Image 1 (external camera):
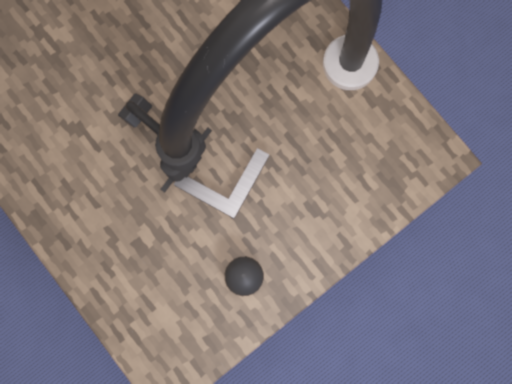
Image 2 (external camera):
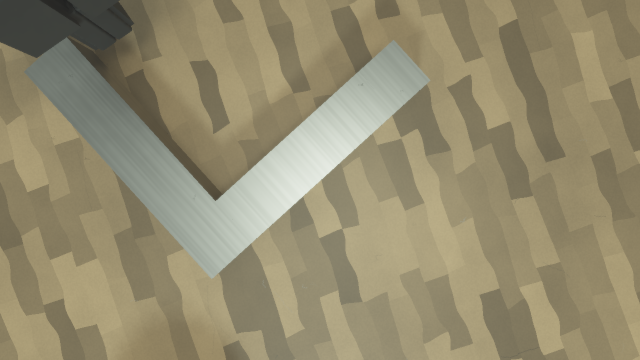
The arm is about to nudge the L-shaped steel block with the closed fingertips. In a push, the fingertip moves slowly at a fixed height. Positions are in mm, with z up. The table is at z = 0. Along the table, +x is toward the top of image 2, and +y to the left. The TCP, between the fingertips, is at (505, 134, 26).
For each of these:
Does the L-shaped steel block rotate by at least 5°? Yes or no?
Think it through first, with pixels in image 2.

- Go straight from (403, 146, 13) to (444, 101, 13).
Center of mass: (229, 151)
Path: (93, 282) to (201, 183)
Looking along the push, its line passes 3 mm right of the center of mass.
That leaves almost no lever to turn it.
Answer: No
